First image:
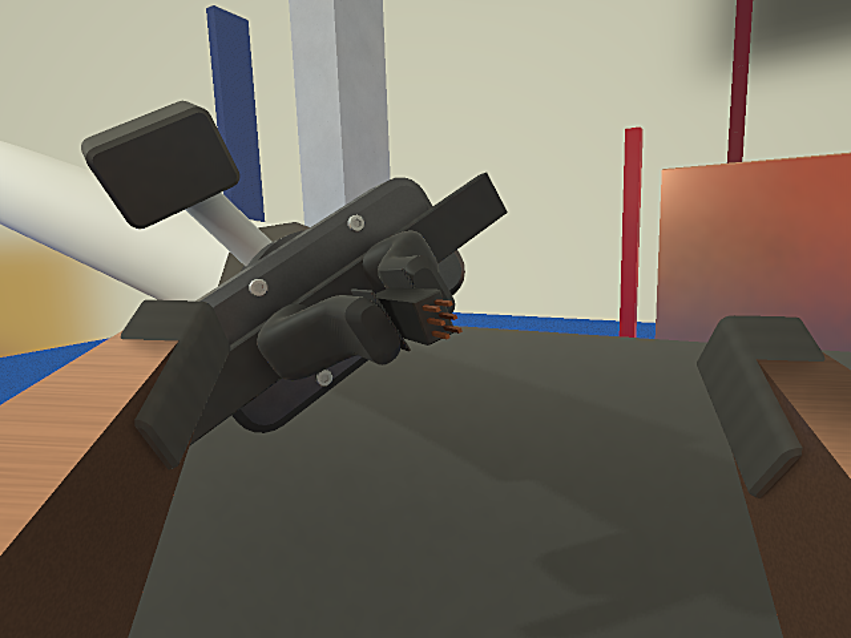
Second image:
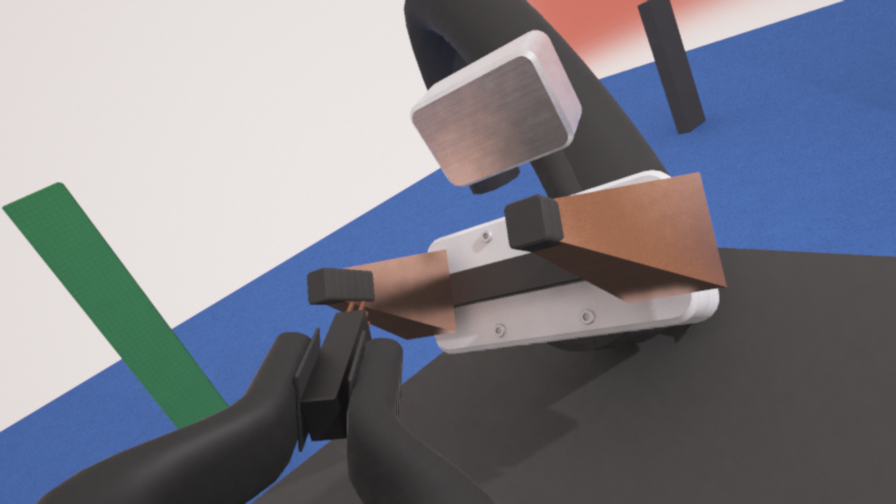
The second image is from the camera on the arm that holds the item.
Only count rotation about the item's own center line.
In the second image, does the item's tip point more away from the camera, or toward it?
Away
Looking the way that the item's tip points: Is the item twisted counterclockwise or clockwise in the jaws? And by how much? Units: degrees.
Counterclockwise, 12°
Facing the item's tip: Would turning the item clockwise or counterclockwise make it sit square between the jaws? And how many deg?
Counterclockwise, 12°
